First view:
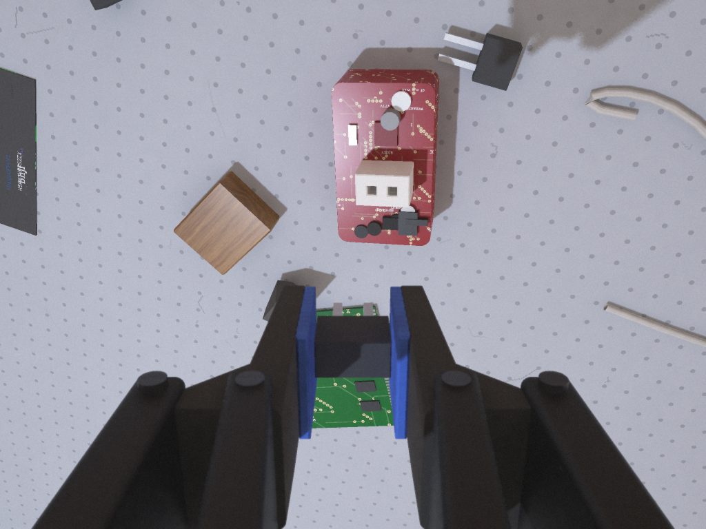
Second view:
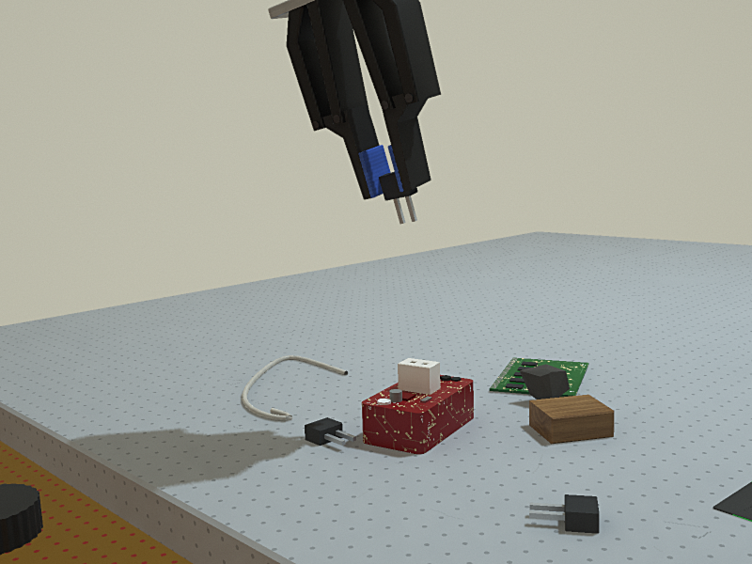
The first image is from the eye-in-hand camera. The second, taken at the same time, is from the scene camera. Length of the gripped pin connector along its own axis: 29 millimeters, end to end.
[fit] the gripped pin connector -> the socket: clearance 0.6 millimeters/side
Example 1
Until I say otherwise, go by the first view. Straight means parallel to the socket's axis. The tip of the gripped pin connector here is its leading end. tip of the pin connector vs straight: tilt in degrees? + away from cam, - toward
+12°

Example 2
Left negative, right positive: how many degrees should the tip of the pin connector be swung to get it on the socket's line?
7°

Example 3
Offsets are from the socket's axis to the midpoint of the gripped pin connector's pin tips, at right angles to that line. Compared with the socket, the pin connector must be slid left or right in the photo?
Left

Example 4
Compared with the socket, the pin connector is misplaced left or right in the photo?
Right

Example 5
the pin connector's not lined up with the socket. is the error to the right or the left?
to the right

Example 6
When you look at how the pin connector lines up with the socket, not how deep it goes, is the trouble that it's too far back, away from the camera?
No
